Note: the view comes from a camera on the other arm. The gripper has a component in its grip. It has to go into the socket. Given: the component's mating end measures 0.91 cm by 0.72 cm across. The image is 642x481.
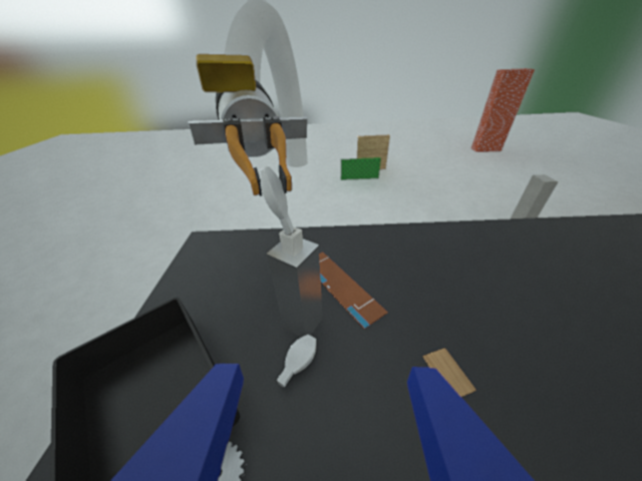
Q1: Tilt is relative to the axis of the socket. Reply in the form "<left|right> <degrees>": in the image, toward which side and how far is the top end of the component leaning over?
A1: left 13

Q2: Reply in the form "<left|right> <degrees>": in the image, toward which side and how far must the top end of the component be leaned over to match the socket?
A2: right 13

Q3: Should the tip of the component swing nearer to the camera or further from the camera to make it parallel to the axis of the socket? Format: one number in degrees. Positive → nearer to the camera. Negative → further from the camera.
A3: -14

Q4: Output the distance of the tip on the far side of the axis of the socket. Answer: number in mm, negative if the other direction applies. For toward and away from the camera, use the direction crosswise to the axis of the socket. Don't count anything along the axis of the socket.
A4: -6.3

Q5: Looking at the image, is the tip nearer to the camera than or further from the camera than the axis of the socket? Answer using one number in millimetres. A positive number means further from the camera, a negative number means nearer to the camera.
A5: -6.3

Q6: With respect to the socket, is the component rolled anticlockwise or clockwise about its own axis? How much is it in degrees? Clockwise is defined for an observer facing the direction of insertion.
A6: Can't tell exactly from this view: somewhere between 8 degrees anticlockwise and 46 degrees anticlockwise. I'd look again from closer, or from another side.

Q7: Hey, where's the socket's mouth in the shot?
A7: [290, 231]

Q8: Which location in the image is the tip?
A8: [290, 231]

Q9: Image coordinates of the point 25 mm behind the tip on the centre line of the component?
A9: [279, 204]

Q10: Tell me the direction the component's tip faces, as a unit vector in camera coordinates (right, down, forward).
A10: [0.30, 0.85, 0.42]

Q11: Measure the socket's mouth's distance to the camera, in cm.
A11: 21.7 cm

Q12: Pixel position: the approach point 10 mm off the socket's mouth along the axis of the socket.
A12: [289, 222]

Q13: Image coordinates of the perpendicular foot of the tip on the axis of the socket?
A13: [289, 227]

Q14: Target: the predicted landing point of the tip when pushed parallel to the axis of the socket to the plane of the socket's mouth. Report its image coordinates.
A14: [290, 236]
